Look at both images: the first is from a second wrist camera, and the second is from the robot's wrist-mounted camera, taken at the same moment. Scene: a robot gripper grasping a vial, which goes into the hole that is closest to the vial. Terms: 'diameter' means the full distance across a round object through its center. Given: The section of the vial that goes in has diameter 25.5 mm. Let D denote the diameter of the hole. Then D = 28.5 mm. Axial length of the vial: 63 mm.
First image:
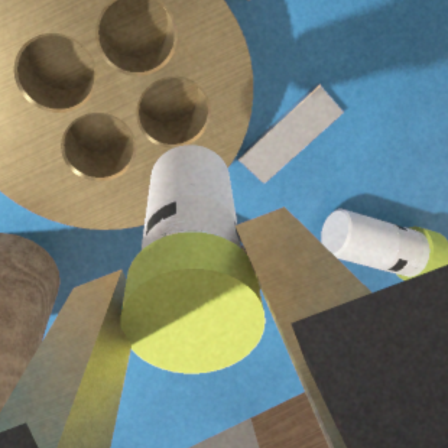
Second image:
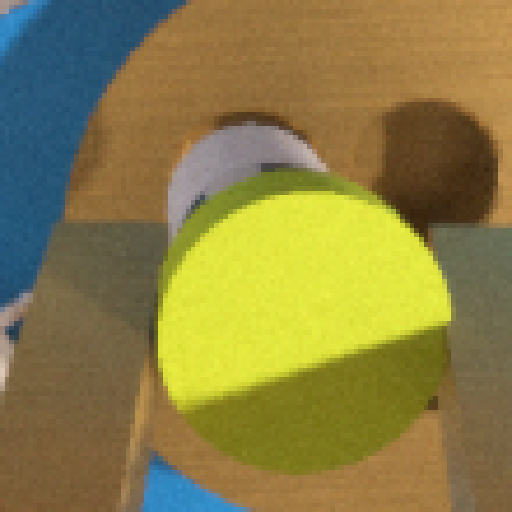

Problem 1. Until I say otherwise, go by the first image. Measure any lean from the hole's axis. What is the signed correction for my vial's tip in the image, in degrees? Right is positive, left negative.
-8°
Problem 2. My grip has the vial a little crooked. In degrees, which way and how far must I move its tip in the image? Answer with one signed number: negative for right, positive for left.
8°
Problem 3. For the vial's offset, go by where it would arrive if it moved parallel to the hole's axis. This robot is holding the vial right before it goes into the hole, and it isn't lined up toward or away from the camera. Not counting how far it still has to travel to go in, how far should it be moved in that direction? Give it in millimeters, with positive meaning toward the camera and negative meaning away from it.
+6.1 mm
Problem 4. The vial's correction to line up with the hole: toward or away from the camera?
Toward
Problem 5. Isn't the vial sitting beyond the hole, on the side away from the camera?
Yes
